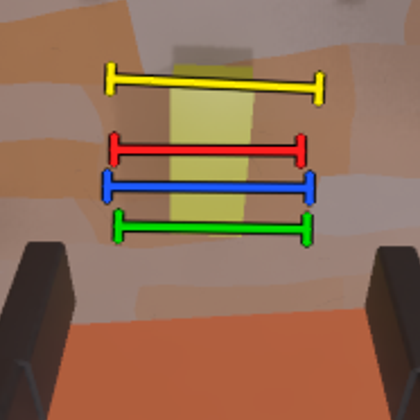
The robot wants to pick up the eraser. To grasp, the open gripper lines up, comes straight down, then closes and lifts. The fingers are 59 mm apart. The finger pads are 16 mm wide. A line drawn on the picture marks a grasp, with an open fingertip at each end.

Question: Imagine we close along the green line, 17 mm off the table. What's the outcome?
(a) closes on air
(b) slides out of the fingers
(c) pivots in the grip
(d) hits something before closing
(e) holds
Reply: a
